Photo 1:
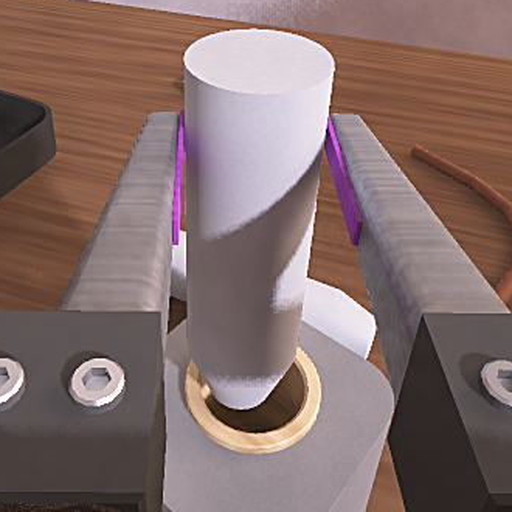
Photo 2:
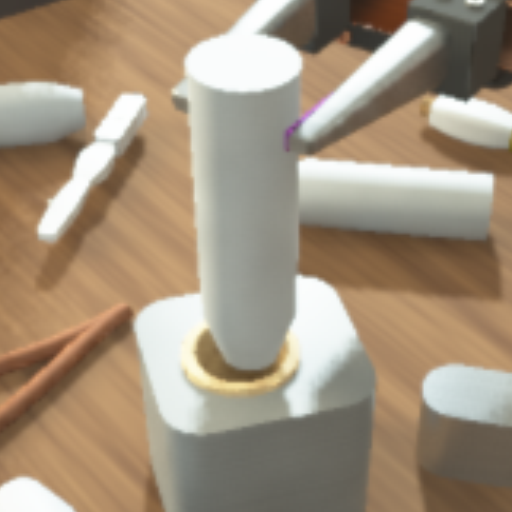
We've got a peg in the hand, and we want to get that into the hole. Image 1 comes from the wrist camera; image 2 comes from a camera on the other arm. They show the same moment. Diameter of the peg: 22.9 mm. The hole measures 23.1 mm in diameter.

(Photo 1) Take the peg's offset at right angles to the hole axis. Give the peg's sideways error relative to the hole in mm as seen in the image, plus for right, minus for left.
-2.9 mm
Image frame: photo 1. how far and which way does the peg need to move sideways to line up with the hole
2.9 mm right
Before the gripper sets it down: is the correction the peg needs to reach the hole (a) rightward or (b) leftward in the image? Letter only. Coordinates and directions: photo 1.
a
